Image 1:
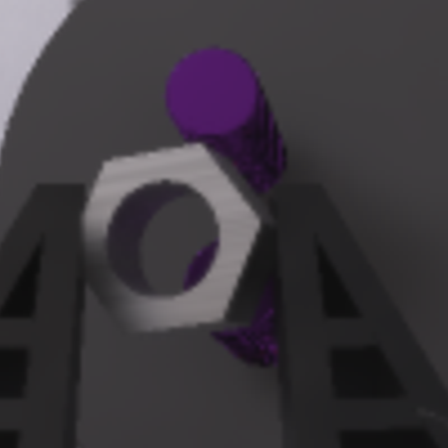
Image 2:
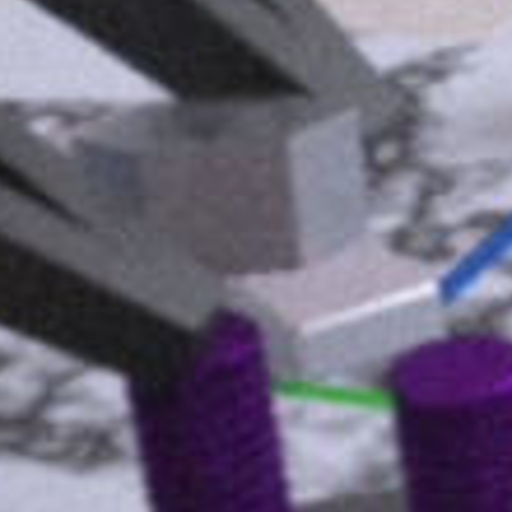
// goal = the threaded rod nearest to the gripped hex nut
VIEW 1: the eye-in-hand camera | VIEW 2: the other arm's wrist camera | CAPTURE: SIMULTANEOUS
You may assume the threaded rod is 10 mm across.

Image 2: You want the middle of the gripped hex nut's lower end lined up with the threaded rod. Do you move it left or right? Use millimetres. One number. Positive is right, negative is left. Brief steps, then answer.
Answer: Lower end at (230, 249), threaded rod at (188, 336)
Gap along the axis ≈ 5.3 mm
Pushed straight on, it lands at (244, 322)
Its miss has a component of 57.4 px right
Scale that way ≈ 15.29 px/mm
Offset = 57.4 / 15.29 = 3.8 mm
Answer: -3.8
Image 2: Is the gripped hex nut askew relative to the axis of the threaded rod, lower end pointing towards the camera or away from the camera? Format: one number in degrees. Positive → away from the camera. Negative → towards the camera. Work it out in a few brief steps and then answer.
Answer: If it were straight, the gripped hex nut would be seen about 66° from end-on
It's seen about 77° from end-on
Its top leans 77 - 66 = 11° away from the camera, so its lower end points towards the camera
Answer: -11
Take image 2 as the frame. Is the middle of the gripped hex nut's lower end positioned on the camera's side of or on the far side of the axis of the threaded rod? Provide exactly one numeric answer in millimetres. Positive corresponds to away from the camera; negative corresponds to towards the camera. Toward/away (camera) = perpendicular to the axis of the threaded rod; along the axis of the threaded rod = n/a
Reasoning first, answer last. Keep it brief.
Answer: Image 2: lower end at (230, 249), threaded rod at (188, 336)
Image 1: lower end at (193, 250), threaded rod at (233, 284)
Let g be the gap along the axis, d the offset away from image 2's camera, and s the offset to the right in image 2
s ≈ 3.8 mm
In image 2 it looks 5.2 mm out along the axis: 0.91 g + 0.42 d = 5.2
In image 1 it looks -0.9 mm across the axis (right is positive): -1.0 d - 0.04 s = -0.9
Solving: g = 5.4 mm, d = 0.7 mm
Answer: 0.7
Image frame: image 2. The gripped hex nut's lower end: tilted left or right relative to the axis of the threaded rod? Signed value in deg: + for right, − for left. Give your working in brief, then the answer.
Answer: Lower end at (230, 249)
10 mm back along its center line: (211, 98)
If it were straight, that would be at (204, 107)
The difference has a component of 7.9 px right
At about 15.68 px/mm, that's 7.9 / 15.68 = 0.5 mm
Its top leans asin(0.5 / 10) = 3° that way, so its lower end points left
Answer: -3
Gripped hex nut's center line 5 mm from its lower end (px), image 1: (175, 243)
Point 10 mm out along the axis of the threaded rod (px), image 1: (217, 265)
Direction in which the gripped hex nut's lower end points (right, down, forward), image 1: [0.34, 0.37, 0.87]
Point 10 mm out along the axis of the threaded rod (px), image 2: (161, 197)
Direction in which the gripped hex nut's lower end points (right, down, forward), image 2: [0.07, 0.93, 0.36]
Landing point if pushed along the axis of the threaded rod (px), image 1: (202, 261)
